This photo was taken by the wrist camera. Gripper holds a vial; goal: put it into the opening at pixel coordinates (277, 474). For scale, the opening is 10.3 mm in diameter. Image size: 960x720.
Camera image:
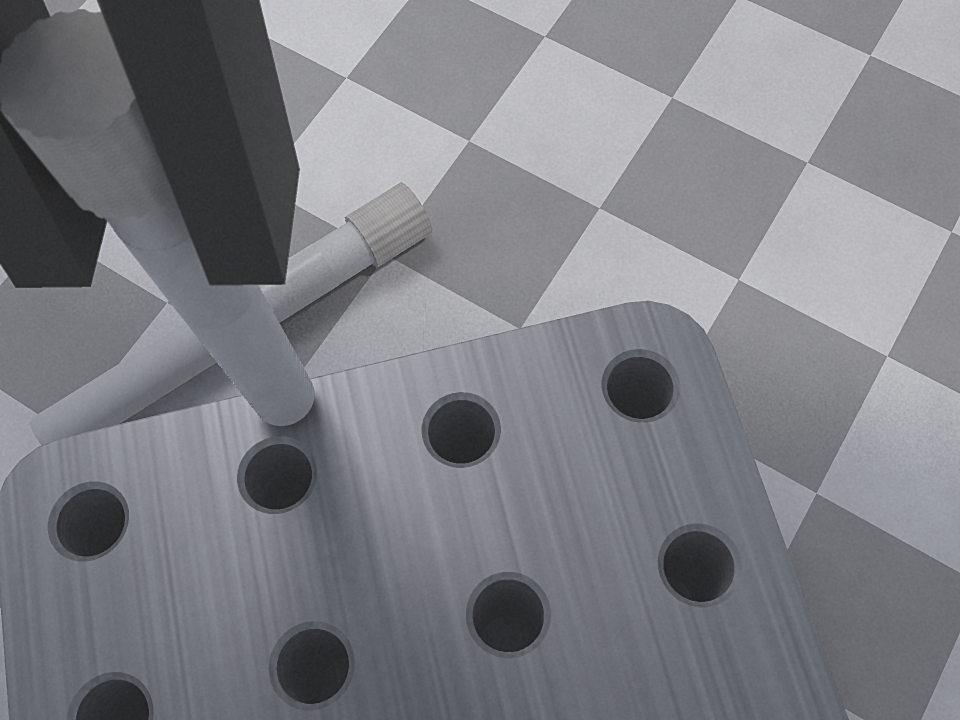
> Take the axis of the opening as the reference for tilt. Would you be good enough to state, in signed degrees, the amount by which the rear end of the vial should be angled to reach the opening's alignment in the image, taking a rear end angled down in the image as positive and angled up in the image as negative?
-2°
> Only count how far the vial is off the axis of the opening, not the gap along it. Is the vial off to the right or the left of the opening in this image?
The right
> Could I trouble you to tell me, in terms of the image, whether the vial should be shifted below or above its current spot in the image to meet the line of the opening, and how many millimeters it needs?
Below, 12 mm
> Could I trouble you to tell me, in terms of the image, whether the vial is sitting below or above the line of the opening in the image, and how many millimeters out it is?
Above, 12 mm
